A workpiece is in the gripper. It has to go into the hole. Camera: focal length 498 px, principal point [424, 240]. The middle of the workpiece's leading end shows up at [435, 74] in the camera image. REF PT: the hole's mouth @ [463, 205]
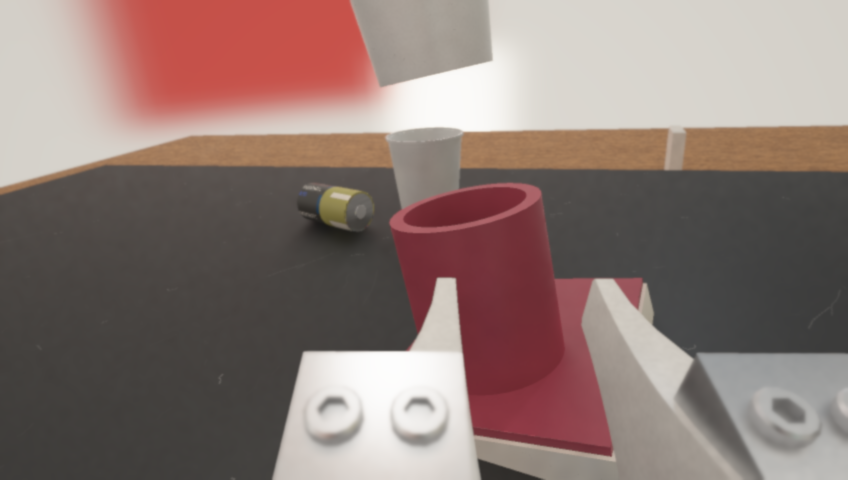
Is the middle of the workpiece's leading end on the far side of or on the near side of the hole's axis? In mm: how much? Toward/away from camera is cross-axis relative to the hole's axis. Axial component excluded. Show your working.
Leading end at [435, 74], hole at [463, 205]
Gap along the axis ≈ 51.7 mm
Pushed straight in, it lands at [462, 203]
Its miss has a component of 2.0 px to the far side
Scale that way ≈ 0.61 px/mm
Offset = 2.0 / 0.61 = 3.3 mm
=> 3.3 mm to the far side

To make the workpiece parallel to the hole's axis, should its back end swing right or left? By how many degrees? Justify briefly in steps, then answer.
Leading end at [435, 74]
20 mm back along its center line: [424, 18]
If it were straight, that would be at [424, 18]
The difference has a component of 0.0 px left
At about 2.73 px/mm, that's 0.0 / 2.73 = 0.0 mm
Its back end leans asin(0.0 / 20) = 0° that way
=> 0°

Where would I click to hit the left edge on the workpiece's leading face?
[380, 87]

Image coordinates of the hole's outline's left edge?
[403, 218]

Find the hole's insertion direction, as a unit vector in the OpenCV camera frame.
[0.22, 0.93, 0.30]

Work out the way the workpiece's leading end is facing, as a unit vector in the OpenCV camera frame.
[0.22, 0.93, 0.30]

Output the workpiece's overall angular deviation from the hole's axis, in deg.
0
